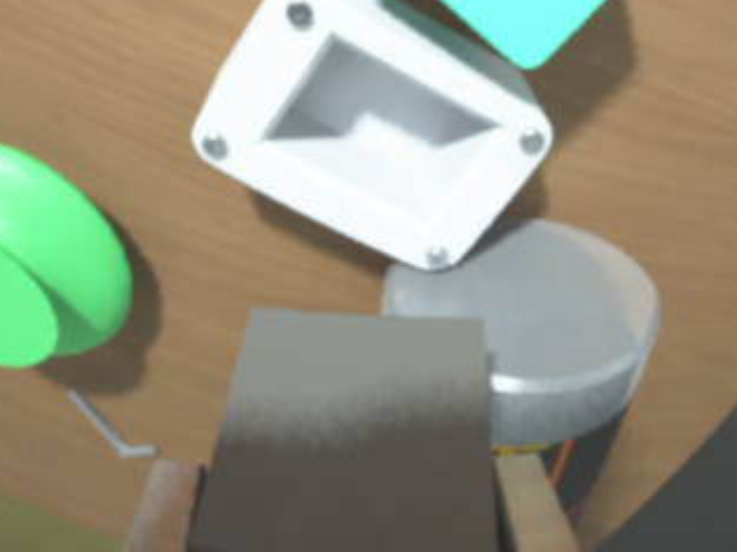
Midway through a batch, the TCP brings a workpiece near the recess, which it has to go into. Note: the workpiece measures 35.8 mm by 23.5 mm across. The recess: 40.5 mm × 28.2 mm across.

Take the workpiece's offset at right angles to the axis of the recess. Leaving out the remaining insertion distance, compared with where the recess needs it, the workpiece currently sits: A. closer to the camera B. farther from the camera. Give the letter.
B
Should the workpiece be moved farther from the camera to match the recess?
No
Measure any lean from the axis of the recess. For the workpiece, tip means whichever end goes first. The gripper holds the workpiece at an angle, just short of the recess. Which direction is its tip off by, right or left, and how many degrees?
Right, 5 degrees
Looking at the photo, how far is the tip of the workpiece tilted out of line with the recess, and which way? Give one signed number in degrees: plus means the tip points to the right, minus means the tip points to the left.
5°
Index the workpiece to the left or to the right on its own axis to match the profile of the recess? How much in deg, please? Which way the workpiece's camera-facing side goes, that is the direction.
32° right
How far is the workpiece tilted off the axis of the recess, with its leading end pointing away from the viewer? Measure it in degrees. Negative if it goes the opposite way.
-8
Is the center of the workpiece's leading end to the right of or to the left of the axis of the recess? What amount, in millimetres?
4.2 mm left
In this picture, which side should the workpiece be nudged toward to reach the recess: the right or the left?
It should be nudged toward the right.
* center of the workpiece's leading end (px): (367, 355)
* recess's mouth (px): (382, 141)
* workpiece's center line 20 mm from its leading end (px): (357, 454)
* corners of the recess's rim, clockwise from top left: (334, 42), (499, 132), (425, 226), (264, 145)
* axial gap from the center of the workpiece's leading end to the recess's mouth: 46.2 mm
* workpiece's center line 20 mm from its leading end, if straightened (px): (368, 445)
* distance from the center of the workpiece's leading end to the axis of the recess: 17.4 mm
